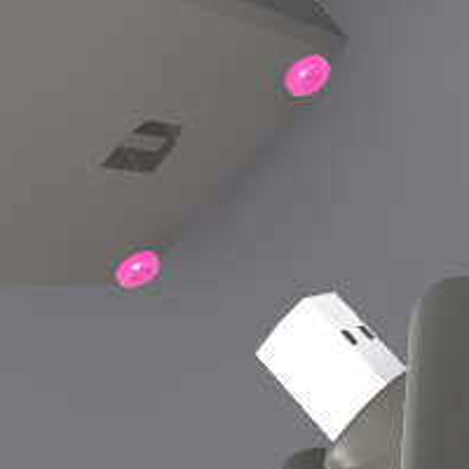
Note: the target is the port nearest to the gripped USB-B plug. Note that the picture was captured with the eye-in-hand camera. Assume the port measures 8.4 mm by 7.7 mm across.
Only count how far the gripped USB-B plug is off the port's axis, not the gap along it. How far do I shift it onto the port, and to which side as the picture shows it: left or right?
2.9 mm to the left
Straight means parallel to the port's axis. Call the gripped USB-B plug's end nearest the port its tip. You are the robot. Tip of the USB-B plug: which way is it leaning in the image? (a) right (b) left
b
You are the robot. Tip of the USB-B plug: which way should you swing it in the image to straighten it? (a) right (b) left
a
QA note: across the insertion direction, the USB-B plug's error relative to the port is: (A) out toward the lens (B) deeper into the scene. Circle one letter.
A
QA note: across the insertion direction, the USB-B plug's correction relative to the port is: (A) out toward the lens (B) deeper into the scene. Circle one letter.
B
